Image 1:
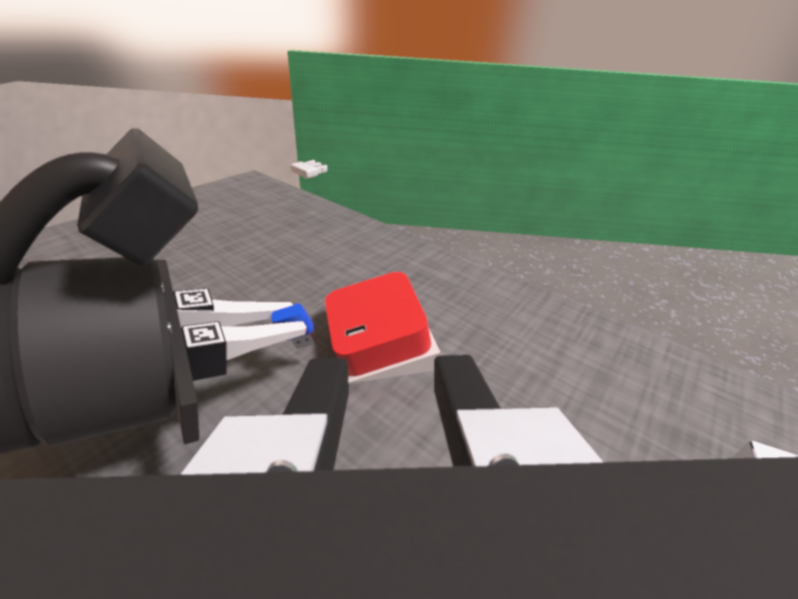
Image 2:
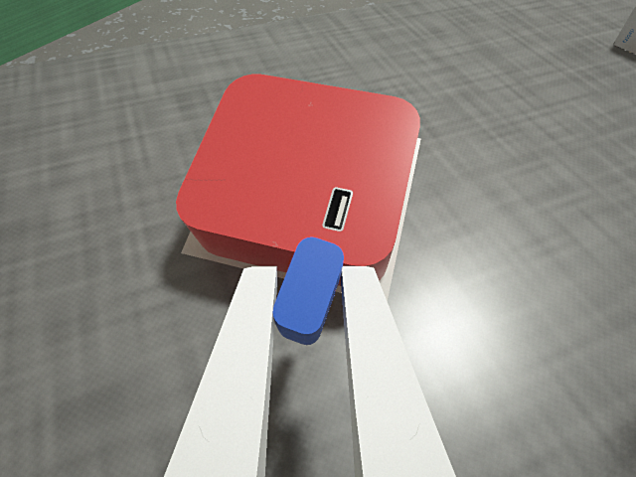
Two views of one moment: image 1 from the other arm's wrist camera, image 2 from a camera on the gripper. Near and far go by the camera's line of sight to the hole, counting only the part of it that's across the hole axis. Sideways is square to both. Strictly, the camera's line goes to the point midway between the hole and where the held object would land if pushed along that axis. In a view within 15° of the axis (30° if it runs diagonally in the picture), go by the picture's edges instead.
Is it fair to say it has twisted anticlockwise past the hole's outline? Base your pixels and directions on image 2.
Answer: No

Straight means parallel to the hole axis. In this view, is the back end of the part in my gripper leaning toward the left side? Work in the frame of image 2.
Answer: No

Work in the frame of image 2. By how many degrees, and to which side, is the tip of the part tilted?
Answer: 3° to the left

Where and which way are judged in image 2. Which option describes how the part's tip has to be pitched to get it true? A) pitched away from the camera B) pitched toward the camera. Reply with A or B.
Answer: B

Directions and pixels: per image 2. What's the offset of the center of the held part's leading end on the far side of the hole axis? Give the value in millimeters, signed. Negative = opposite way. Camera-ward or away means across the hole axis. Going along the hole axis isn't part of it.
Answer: -29.1

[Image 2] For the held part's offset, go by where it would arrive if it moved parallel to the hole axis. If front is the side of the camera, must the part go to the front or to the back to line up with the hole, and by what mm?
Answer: To the back, 29.1 mm.

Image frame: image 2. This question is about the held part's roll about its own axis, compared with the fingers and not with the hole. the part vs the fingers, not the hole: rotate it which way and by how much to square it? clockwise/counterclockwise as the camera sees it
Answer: counterclockwise, 20°

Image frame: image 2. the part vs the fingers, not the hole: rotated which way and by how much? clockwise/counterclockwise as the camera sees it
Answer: clockwise, 20°
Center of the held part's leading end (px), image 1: (306, 343)
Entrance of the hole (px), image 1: (355, 330)
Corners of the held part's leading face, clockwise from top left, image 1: (296, 343), (315, 338), (315, 343), (296, 349)
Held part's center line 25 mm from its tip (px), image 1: (289, 317)
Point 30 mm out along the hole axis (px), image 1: (341, 293)
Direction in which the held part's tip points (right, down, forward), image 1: [0.22, 0.68, 0.69]
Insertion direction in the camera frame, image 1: [0.19, 0.75, 0.63]
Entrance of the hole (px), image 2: (337, 208)
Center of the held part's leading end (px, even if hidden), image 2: (309, 310)
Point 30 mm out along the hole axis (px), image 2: (337, 144)
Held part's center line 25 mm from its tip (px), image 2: (309, 288)
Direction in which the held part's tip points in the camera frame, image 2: [-0.01, 0.34, 0.94]
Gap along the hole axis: 2.1 mm
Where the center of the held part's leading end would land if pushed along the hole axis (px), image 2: (309, 312)
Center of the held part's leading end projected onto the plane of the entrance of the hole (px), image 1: (307, 346)
